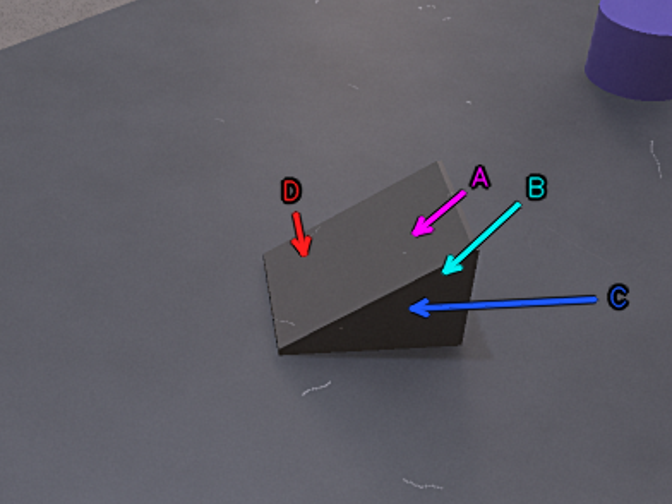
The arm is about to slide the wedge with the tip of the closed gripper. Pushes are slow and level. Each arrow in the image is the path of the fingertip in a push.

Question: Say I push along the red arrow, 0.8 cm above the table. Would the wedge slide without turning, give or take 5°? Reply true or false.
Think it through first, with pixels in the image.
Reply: The push goes from [295, 214] to [303, 253].
In the image, it goes mostly down.
The center of mass is at [386, 268]. Projected to the push's height, it's at [385, 282].
The push's line passes left of the center of mass.
Pushing down, left of the center of mass, turns it counterclockwise.
Answer: false
